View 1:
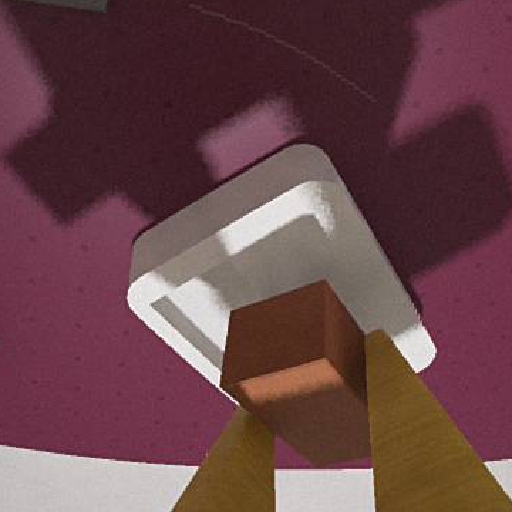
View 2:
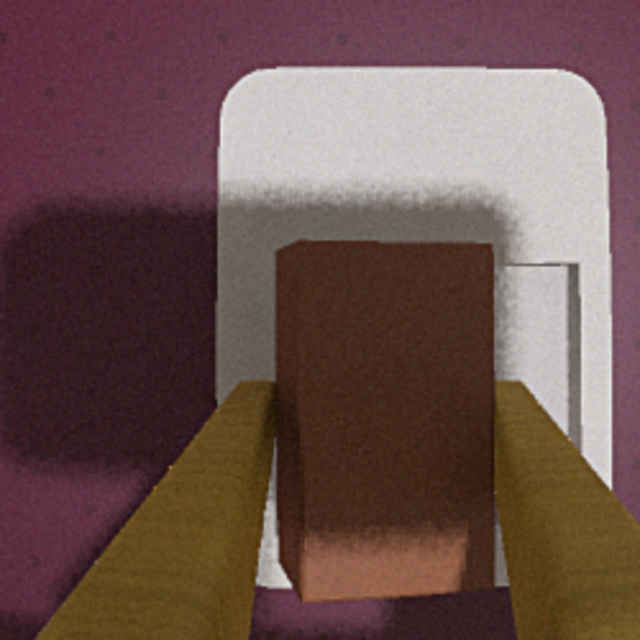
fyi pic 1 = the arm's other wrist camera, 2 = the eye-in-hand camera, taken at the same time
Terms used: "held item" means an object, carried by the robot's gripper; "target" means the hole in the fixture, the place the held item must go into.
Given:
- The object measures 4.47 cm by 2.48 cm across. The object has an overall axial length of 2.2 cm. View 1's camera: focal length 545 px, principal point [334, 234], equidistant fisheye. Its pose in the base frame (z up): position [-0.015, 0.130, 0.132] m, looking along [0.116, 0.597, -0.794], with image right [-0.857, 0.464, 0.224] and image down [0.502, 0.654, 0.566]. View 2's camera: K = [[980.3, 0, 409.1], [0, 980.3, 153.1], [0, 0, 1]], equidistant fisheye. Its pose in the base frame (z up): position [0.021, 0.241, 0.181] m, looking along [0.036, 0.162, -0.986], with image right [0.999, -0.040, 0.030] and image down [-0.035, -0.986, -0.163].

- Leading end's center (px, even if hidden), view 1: [320, 347]
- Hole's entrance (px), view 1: [234, 332]
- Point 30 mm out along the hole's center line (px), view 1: [246, 416]
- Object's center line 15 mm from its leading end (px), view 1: [320, 397]
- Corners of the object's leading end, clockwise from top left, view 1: [233, 310], [324, 279], [395, 377], [317, 398]
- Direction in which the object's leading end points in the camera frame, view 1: [-0.01, -0.66, 0.75]
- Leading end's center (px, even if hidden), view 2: [361, 406]
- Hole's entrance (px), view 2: [504, 402]
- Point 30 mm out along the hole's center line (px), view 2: [532, 421]
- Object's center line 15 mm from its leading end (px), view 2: [386, 417]
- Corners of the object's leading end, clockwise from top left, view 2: [278, 254], [439, 256], [441, 548], [280, 557]
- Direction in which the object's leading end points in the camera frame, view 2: [-0.26, 0.16, 0.95]
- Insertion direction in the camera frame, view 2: [-0.03, 0.16, 0.99]
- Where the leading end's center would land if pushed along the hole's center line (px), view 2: [363, 396]
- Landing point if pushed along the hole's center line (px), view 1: [306, 298]
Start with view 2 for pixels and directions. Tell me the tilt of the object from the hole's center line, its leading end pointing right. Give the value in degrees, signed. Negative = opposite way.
-13.6
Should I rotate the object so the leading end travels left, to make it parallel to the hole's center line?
No
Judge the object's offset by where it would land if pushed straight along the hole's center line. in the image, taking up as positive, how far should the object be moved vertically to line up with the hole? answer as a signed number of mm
-1 mm
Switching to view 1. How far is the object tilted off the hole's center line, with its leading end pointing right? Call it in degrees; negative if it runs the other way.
12.5
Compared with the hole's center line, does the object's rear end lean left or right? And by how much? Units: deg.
12.5° left
